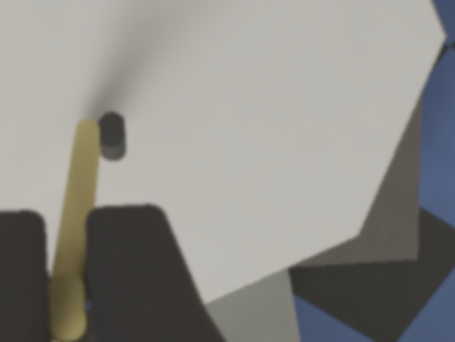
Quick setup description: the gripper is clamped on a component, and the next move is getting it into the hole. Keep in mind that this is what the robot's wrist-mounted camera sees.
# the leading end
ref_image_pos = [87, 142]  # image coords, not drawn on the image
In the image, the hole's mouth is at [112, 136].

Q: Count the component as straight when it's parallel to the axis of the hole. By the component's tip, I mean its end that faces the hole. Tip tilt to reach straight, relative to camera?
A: 8° toward the camera.
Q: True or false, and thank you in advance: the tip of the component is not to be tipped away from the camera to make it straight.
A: True
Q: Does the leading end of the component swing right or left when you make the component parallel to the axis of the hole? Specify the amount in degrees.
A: Left, 2°
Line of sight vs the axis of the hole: 19°
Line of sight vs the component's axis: 12°
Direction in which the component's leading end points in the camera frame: [0.02, -0.27, 0.96]
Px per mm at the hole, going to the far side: 6.2
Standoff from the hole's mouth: 1.6 mm
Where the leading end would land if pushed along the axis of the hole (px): [87, 138]
